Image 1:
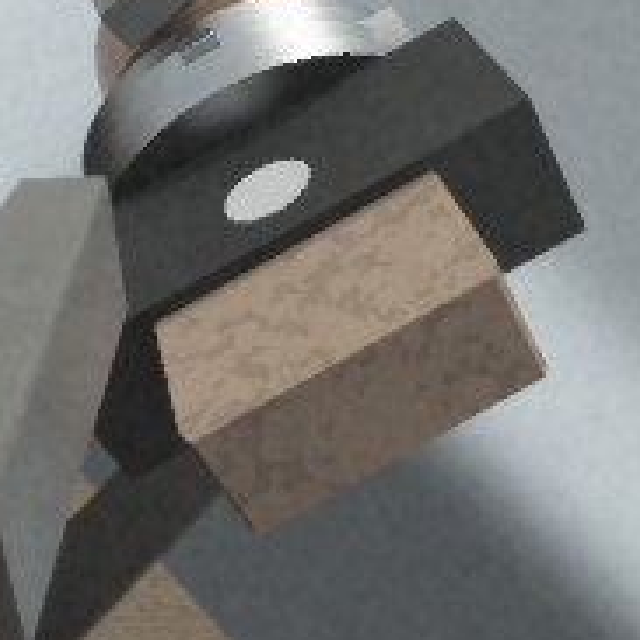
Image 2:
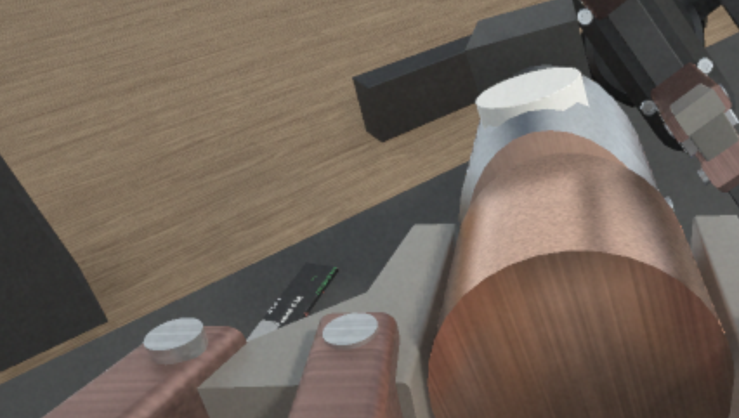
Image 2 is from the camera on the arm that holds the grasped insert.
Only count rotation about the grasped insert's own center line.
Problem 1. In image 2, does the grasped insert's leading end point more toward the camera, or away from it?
away
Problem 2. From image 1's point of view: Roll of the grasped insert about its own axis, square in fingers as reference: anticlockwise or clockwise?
clockwise
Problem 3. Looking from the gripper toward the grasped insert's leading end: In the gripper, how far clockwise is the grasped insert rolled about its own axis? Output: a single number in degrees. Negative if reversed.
-13
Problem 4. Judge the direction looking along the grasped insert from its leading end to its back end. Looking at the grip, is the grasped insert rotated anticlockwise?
no
